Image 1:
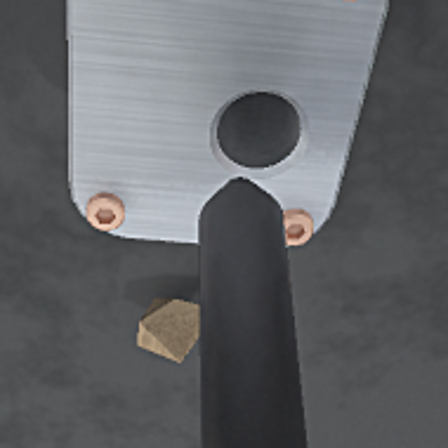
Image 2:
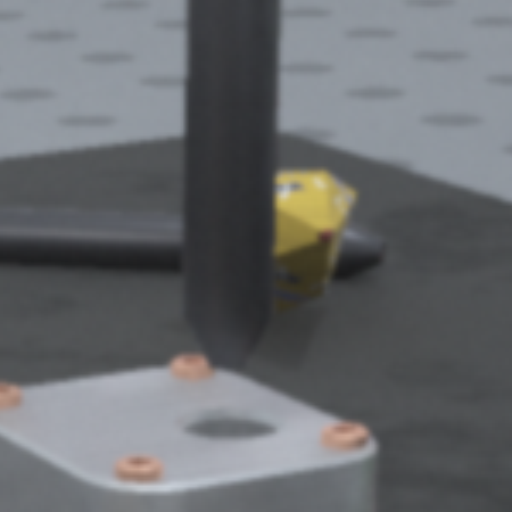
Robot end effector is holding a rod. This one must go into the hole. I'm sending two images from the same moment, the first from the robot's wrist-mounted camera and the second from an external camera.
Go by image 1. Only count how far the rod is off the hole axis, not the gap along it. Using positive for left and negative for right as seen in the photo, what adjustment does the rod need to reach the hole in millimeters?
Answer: -3 mm
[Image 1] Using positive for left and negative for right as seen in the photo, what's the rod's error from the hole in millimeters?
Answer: +3 mm
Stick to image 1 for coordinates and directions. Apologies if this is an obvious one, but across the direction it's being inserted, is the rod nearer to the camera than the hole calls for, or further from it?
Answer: further
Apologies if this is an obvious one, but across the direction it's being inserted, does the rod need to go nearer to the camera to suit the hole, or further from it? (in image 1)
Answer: nearer
